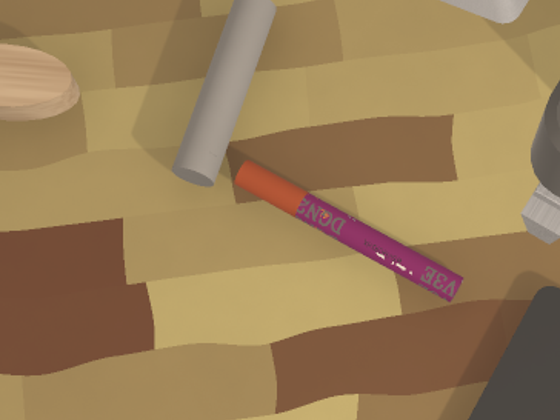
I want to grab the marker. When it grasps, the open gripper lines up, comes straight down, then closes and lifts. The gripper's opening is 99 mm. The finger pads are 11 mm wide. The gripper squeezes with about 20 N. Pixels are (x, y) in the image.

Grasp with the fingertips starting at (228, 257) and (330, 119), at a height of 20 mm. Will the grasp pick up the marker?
No.
